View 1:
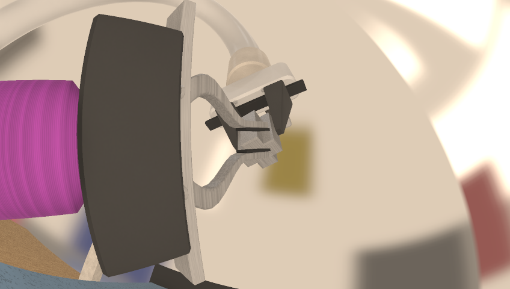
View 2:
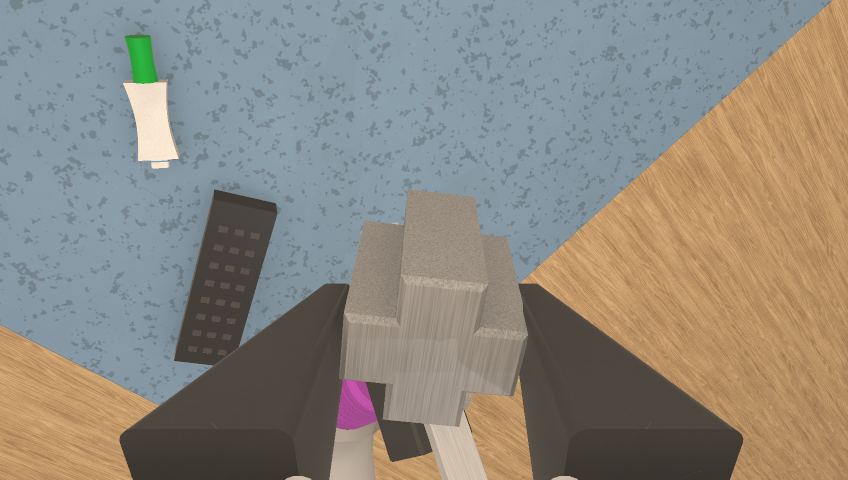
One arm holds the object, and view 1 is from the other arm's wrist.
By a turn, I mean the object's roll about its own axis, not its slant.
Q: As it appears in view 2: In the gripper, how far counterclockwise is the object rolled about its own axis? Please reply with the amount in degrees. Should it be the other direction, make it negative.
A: -7.5
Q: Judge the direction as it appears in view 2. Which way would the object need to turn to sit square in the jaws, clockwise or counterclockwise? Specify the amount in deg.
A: 7.5 degrees counterclockwise
